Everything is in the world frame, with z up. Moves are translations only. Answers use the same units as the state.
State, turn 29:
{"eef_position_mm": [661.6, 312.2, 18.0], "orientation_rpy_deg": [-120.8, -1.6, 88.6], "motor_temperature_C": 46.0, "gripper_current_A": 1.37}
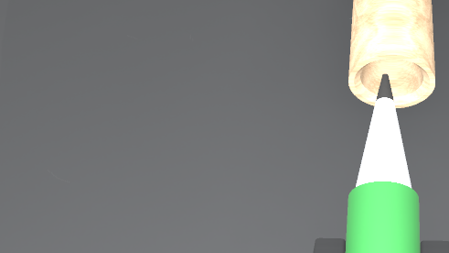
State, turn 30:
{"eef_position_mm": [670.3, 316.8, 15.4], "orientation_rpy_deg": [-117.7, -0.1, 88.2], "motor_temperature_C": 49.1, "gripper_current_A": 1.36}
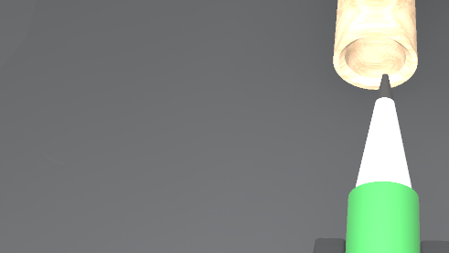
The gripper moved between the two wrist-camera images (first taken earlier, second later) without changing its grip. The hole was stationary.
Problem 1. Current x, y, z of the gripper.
[670.3, 316.8, 15.4]

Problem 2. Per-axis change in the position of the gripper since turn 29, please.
[8.7, 4.6, -2.6]

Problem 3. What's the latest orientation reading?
[-117.7, -0.1, 88.2]
